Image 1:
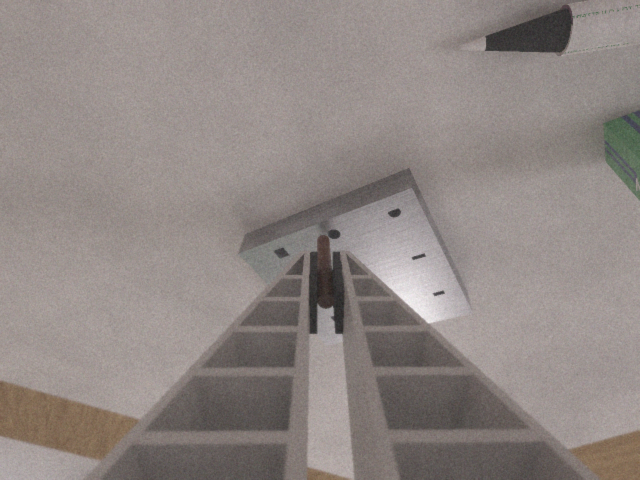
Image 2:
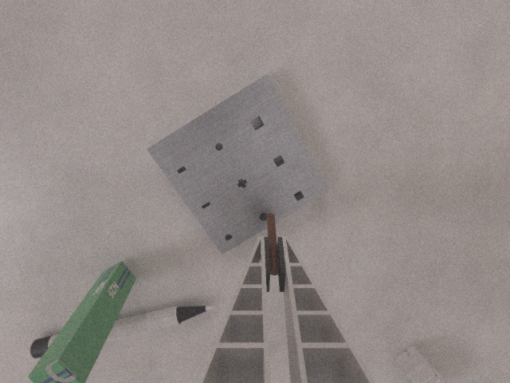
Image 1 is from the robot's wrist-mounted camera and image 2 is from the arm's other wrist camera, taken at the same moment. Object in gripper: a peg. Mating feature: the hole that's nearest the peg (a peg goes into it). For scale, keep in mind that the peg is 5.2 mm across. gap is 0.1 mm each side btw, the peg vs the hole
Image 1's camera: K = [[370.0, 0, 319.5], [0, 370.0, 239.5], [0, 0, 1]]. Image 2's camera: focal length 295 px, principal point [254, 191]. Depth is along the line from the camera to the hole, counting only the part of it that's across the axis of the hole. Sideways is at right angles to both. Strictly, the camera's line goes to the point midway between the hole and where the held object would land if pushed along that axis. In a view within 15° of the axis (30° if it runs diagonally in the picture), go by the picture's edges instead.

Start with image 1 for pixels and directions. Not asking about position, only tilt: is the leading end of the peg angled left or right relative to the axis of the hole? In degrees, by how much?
left, 5°
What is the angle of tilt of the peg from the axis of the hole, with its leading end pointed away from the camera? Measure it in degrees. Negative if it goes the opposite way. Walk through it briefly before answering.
If it were straight, the peg would be seen about 43° from end-on
It's seen about 24° from end-on
Its tail end leans 43 - 24 = 19° closer to the camera, so its leading end points farther from the camera
=> 19
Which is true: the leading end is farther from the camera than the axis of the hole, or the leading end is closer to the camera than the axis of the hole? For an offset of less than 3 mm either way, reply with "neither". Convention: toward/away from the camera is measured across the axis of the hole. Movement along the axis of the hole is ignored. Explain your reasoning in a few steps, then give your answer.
Image 1: leading end at [323, 240], hole at [334, 234]
Image 2: leading end at [270, 216], hole at [263, 217]
Let g be the gap along the axis, d the offset away from image 1's camera, and s the offset to the right in image 1
s ≈ -4.0 mm
In image 1 it looks 3.1 mm out along the axis: 0.67 g + 0.74 d + 0.01 s = 3.1
In image 2 it looks 1.2 mm out along the axis: 0.38 g - 0.85 d - 0.37 s = 1.2
Solving: g = 2.9 mm, d = 1.6 mm
=> neither
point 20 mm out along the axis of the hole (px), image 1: [330, 270]
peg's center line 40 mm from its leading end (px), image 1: [325, 294]
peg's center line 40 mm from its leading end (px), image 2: [273, 266]
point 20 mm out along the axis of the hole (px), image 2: [268, 229]
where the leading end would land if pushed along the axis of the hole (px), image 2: [269, 214]
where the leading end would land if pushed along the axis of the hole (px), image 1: [323, 236]
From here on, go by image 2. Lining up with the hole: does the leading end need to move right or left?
left
